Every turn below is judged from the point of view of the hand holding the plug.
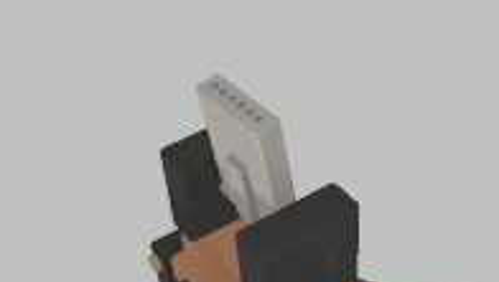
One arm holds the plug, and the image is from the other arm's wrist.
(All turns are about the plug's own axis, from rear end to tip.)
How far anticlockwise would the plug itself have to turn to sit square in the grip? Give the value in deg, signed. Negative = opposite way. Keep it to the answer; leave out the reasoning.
+4
